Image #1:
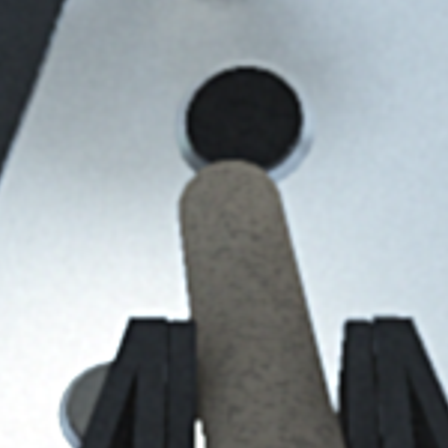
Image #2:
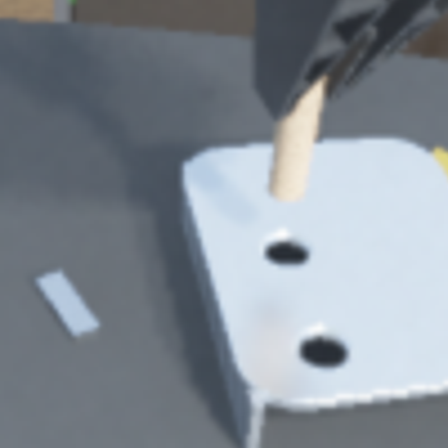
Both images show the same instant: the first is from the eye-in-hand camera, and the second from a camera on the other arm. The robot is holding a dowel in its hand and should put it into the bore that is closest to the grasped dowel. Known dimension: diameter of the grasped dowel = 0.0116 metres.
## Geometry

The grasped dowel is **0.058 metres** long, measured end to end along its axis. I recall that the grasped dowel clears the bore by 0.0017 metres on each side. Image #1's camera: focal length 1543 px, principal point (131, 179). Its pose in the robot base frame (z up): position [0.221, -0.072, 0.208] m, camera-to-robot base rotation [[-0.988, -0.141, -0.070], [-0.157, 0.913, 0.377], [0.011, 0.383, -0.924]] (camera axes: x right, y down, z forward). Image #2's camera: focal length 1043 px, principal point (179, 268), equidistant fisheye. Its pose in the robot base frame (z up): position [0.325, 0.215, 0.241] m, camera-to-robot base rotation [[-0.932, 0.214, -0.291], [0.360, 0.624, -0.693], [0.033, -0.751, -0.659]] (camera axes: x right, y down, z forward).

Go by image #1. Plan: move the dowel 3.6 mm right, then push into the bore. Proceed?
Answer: No. Swing the dowel's tail end 2.2 degrees towards the camera, pivoting on its tip. Then make that move, and guide it straight in.
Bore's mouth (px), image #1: (245, 126)
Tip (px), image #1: (230, 209)
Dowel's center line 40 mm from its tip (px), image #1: (265, 411)
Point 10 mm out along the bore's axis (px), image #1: (251, 156)
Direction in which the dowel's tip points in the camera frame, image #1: [-0.02, -0.42, 0.91]
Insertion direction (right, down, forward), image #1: [-0.01, -0.38, 0.92]
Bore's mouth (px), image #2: (287, 249)
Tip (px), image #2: (285, 190)
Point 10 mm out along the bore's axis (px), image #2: (290, 224)
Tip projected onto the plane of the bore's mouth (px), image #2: (278, 253)
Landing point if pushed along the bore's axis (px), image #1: (216, 128)
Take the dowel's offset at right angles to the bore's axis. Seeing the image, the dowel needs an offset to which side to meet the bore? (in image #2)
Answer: The right
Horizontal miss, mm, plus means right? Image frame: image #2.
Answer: -2.6 mm
